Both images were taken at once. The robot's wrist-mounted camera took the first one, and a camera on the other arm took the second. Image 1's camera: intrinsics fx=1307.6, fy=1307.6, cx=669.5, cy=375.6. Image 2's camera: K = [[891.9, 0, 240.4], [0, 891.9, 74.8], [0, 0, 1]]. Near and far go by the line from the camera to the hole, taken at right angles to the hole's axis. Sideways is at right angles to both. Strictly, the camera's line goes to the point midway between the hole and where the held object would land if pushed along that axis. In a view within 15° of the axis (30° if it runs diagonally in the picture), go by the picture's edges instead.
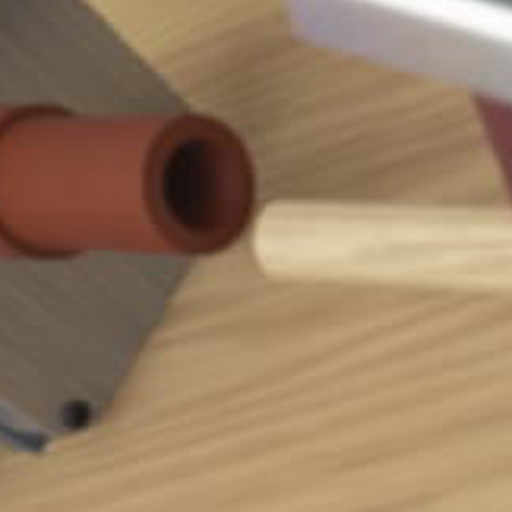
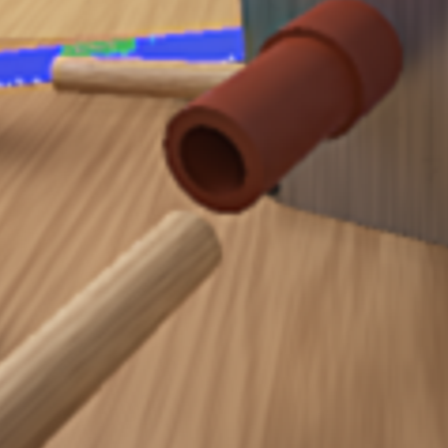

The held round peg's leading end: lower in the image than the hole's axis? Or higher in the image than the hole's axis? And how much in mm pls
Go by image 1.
Lower, 7 mm
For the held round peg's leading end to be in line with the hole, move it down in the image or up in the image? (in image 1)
Up
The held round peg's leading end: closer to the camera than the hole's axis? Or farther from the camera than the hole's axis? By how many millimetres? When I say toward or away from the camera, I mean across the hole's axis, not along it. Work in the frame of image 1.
Farther, 9 mm
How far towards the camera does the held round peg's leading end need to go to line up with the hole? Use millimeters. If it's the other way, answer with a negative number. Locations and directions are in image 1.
9
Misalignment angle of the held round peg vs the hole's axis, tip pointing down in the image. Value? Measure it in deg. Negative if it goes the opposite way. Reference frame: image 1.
0
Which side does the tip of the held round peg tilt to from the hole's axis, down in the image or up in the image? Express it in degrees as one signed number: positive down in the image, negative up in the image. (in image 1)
0
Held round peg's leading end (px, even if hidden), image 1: [282, 239]
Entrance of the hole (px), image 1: [201, 185]
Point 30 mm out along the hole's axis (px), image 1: [359, 188]
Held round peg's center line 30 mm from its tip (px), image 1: [445, 246]
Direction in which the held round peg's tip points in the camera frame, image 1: [-0.88, -0.08, 0.47]
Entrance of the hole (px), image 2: [211, 161]
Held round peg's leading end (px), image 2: [194, 240]
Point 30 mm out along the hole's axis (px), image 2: [93, 255]
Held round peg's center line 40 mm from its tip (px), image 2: [25, 400]
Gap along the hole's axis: 6 mm
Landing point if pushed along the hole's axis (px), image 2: [215, 221]
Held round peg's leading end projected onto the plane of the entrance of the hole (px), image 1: [251, 238]
